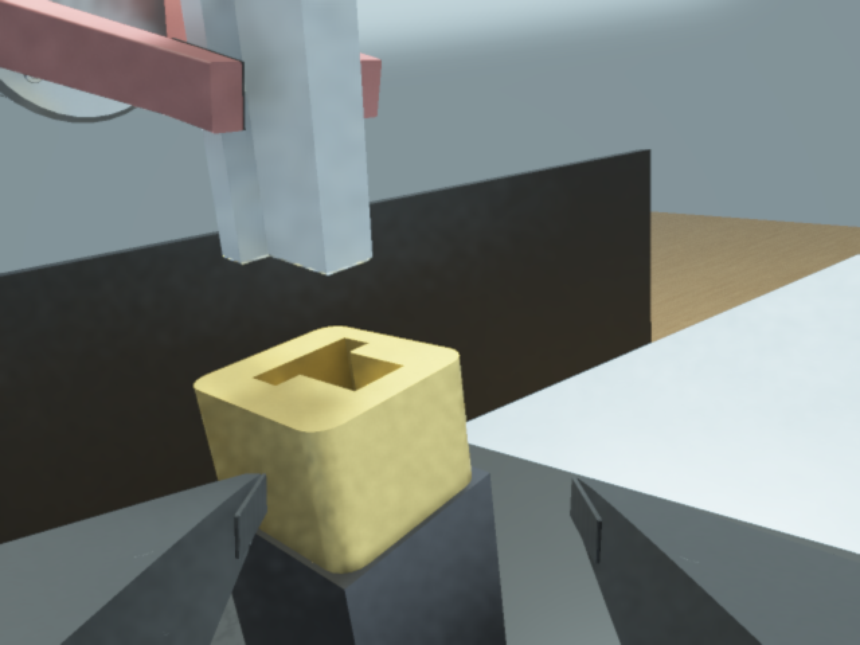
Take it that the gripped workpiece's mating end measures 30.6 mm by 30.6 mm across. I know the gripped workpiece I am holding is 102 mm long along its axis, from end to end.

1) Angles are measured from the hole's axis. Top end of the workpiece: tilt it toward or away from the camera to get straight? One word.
away

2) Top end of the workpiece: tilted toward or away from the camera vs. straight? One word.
toward

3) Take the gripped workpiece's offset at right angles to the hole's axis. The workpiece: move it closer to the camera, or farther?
Farther
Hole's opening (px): (338, 366)
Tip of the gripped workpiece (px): (309, 255)
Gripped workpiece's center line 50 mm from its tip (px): (287, 40)
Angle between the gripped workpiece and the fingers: 80 deg
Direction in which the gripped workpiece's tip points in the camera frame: [0.02, 0.91, 0.42]
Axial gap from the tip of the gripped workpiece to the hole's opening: 32.6 mm
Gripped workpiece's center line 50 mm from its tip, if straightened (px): (271, 42)
